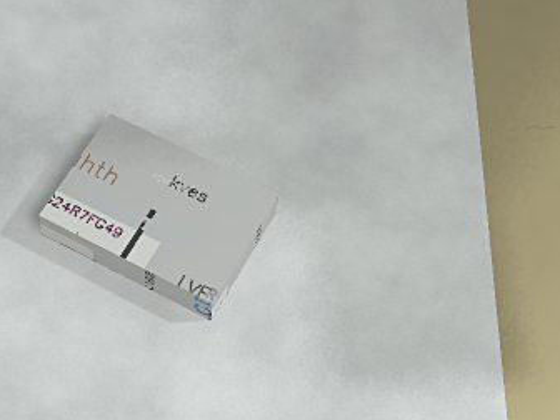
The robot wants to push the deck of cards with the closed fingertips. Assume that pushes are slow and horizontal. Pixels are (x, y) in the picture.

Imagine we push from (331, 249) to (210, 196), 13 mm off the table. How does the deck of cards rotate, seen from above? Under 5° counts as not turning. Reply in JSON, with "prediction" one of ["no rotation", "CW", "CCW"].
{"prediction": "CCW"}
